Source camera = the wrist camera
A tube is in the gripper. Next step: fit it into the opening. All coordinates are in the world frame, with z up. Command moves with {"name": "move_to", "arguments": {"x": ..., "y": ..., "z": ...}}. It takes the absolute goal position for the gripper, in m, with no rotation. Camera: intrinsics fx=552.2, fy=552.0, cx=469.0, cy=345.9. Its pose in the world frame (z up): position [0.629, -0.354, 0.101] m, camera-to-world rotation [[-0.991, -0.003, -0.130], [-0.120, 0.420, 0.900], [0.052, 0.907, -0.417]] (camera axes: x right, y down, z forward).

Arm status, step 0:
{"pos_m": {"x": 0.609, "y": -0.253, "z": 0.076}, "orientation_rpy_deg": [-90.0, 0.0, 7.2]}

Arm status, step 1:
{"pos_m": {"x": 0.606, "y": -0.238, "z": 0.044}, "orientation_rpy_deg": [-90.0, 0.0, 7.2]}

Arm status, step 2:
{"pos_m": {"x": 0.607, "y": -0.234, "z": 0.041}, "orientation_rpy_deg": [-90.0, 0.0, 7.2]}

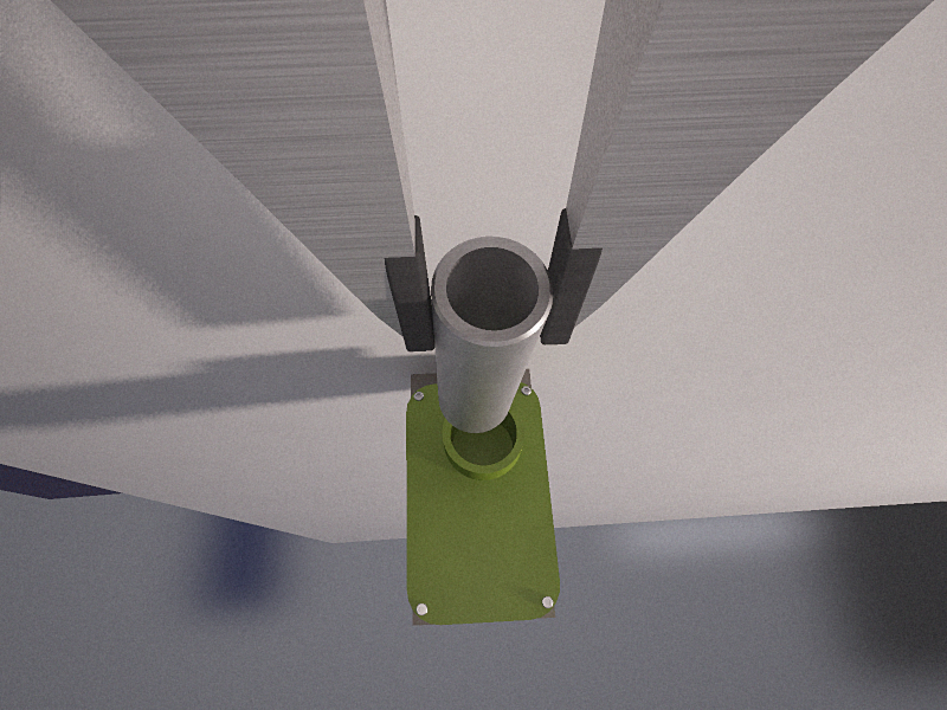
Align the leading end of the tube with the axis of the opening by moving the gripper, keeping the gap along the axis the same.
{"name": "move_to", "arguments": {"x": 0.604, "y": -0.234, "z": 0.046}}

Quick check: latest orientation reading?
[-90.0, 0.0, 7.2]

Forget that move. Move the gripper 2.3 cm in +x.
{"name": "move_to", "arguments": {"x": 0.630, "y": -0.234, "z": 0.041}}
